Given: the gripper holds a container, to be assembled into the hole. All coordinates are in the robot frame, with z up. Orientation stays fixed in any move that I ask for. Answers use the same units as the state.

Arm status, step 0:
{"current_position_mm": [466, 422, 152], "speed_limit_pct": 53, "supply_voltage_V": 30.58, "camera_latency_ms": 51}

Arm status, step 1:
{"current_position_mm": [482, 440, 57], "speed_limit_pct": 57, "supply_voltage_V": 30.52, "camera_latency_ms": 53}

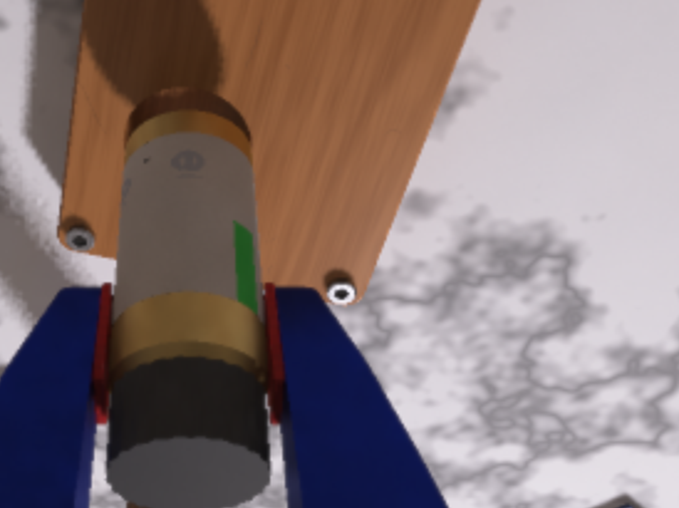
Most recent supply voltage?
30.52 V

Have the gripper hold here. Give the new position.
[482, 440, 57]

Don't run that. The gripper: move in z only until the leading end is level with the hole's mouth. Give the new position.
[482, 440, 48]
